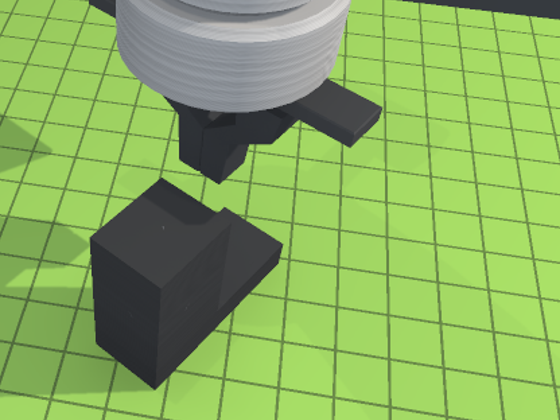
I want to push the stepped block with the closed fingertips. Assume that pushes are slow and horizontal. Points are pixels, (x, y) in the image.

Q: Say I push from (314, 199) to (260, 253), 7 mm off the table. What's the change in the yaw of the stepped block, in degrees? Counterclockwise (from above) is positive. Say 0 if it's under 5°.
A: 0
